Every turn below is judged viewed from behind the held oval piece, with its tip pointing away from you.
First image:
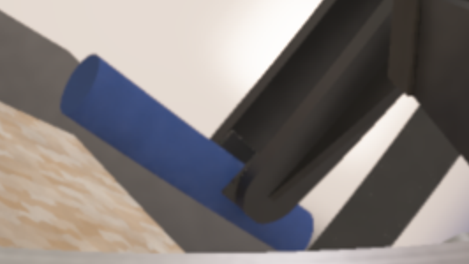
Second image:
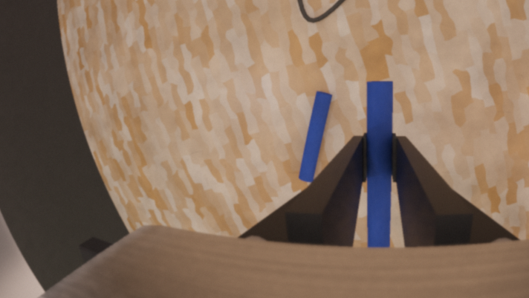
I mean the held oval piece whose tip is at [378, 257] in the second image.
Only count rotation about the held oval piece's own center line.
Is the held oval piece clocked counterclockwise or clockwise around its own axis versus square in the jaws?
Clockwise
